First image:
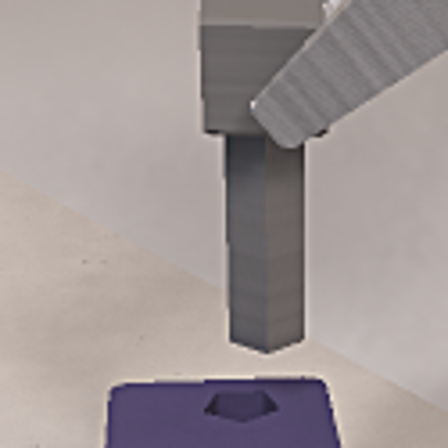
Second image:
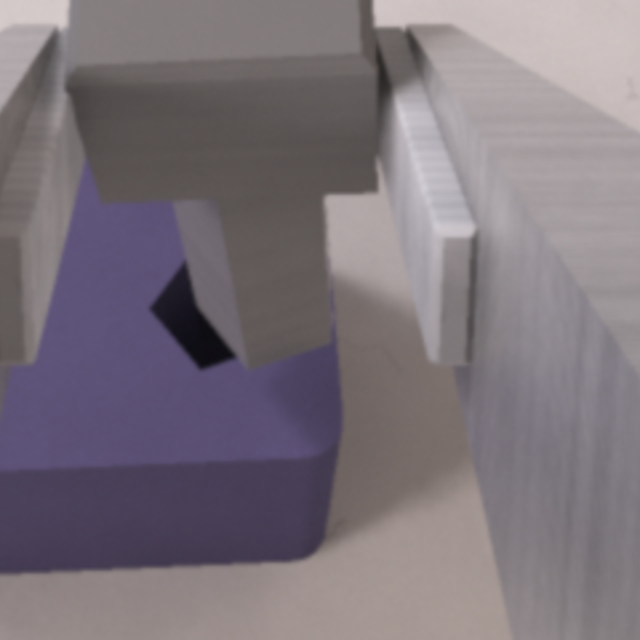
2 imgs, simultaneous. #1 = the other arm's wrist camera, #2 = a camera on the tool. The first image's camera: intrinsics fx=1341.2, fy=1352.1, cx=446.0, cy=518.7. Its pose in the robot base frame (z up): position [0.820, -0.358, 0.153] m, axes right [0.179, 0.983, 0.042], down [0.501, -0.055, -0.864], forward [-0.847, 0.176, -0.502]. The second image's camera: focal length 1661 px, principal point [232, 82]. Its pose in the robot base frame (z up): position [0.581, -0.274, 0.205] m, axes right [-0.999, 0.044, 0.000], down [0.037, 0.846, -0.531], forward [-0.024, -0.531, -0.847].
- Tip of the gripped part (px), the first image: [266, 335]
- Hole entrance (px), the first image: [241, 405]
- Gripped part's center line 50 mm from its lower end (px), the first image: [263, 76]
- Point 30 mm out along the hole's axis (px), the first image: [235, 257]
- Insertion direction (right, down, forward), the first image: [-0.04, 0.86, 0.50]
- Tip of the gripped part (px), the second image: [271, 303]
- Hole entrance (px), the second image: [220, 305]
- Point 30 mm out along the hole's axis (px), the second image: [218, 173]
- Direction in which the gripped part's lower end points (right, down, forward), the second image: [0.08, 0.52, 0.85]
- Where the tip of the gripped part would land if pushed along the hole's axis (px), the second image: [268, 351]
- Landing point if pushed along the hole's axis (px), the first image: [268, 393]
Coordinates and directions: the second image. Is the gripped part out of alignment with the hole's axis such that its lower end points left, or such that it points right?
Right
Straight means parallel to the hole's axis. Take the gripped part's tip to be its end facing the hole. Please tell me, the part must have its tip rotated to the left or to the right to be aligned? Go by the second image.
To the left.
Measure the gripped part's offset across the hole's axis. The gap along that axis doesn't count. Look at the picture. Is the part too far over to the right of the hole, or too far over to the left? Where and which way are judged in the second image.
right
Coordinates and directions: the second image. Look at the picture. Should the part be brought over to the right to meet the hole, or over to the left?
left
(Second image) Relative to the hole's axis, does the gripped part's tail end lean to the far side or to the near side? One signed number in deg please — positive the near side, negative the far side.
1
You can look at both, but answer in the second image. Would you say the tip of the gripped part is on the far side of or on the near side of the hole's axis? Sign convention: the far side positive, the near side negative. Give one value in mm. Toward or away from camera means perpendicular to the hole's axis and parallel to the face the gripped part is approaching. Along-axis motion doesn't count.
-5.2
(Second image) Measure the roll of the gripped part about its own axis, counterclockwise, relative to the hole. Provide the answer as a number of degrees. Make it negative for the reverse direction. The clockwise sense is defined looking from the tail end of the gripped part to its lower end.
-3
